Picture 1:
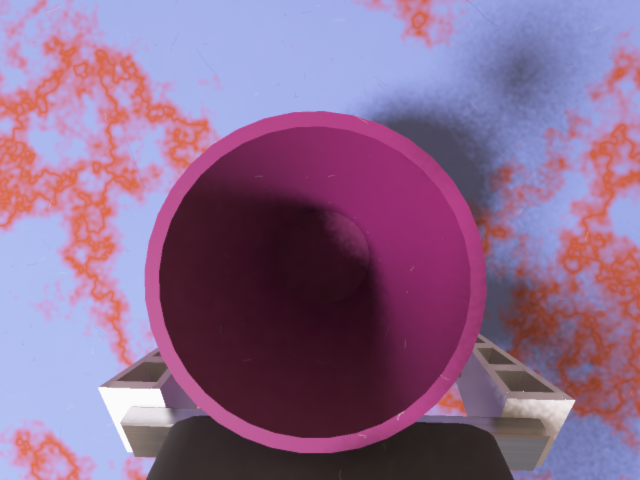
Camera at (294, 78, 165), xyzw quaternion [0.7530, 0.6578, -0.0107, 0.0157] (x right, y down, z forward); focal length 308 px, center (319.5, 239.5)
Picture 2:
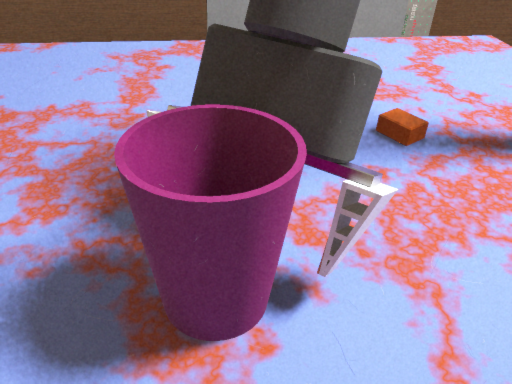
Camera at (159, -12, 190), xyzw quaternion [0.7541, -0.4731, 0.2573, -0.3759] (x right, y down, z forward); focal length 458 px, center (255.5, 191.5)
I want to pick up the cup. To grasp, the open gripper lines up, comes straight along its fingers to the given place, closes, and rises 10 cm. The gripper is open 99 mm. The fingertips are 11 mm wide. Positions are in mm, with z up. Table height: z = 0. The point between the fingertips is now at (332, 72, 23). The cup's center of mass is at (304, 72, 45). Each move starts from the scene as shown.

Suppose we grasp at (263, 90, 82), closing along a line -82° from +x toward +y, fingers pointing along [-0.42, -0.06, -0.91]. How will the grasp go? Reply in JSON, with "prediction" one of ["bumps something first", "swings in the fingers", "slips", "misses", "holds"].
{"prediction": "bumps something first"}

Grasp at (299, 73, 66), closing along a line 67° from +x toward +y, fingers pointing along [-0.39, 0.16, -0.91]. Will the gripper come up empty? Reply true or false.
false
